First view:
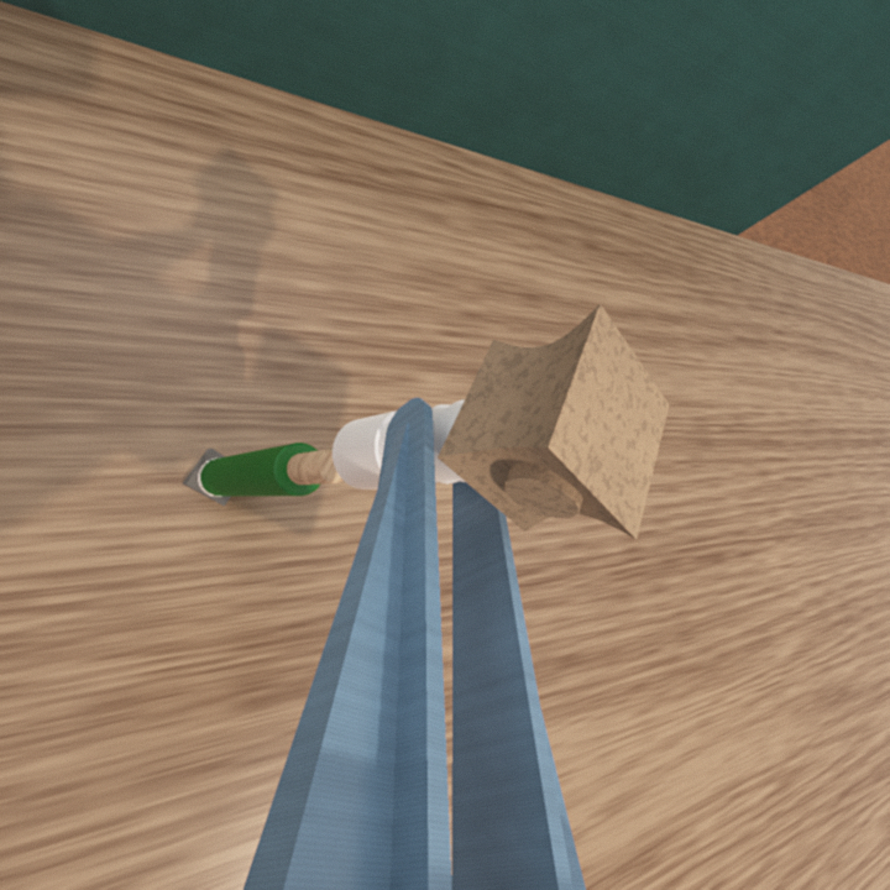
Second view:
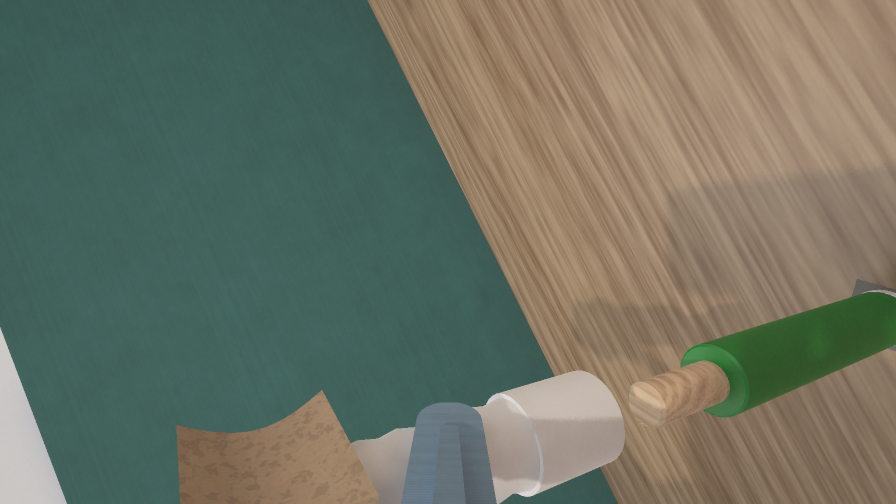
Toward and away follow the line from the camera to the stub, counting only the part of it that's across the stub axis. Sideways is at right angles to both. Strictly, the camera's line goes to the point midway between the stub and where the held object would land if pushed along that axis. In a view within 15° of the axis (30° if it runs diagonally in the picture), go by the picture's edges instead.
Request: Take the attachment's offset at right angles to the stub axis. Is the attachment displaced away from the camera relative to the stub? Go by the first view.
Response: Yes
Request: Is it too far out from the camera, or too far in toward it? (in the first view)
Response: Too far out from the camera, 2 mm.
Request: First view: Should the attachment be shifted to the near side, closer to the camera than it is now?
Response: Yes
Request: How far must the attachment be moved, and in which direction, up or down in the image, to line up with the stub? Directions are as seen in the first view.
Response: 2 mm down
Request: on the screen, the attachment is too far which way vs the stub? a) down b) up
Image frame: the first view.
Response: b
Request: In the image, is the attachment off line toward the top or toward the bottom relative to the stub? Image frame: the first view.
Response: Toward the top
